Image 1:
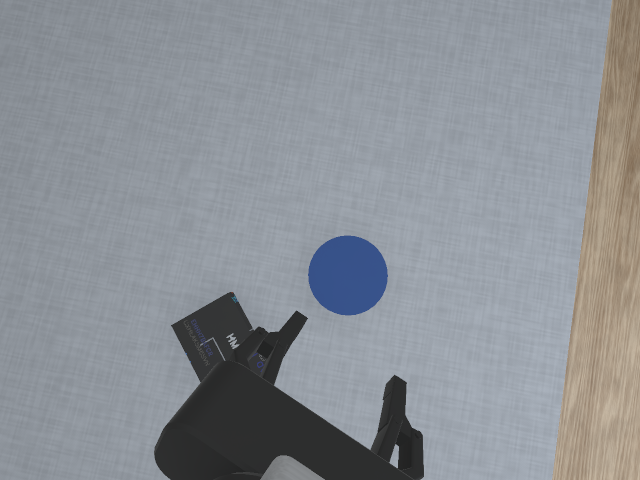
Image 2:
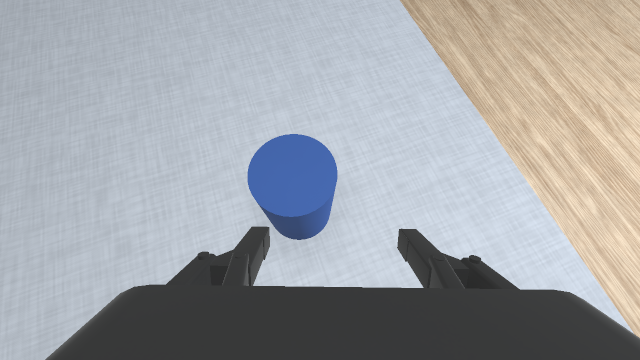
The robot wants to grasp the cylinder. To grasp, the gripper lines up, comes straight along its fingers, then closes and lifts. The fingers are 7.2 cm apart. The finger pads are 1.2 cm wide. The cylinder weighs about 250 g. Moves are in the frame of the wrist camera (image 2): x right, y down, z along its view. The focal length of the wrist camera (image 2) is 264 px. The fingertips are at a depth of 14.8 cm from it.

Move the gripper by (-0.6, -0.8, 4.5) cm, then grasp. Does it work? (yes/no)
no

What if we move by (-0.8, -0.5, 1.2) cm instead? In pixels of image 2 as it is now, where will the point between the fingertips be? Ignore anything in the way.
(320, 224)

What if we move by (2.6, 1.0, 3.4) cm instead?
(368, 241)
